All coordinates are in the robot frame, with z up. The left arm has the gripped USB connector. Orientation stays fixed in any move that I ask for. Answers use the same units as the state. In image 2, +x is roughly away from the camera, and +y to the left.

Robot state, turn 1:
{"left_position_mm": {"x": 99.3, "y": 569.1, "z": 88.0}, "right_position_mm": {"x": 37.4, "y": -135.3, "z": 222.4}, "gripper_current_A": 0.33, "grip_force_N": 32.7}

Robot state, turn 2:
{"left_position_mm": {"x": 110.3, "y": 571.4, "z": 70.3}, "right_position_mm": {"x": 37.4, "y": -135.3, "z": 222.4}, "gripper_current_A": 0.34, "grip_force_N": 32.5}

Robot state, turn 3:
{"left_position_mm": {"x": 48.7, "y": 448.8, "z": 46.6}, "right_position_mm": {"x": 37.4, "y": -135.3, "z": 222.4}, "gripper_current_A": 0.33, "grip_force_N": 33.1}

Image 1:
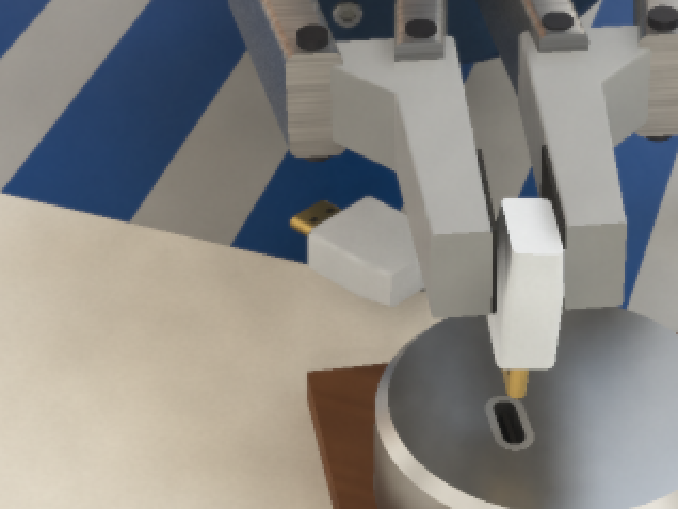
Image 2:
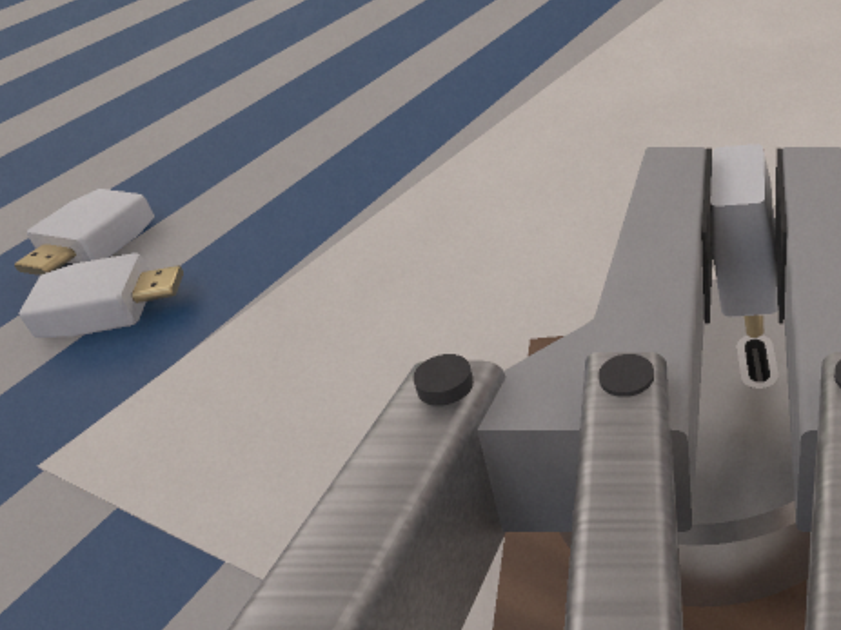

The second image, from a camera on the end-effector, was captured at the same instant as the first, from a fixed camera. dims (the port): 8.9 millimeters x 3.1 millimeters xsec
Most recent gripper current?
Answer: 0.33 A
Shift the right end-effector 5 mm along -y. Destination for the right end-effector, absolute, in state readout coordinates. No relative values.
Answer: {"x": 37.4, "y": -140.3, "z": 222.4}
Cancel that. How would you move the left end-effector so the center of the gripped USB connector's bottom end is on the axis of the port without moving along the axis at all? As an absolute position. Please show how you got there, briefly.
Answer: Now at {"x": 48.7, "y": 448.8, "z": 46.6}
Move by {"x": -0.6, "y": -0.1, "z": 0.0}
x: 48.7 - 0.6 = 48.1
y: 448.8 - 0.1 = 448.7
z: 46.6 + 0.0 = 46.6
Answer: {"x": 48.1, "y": 448.7, "z": 46.6}
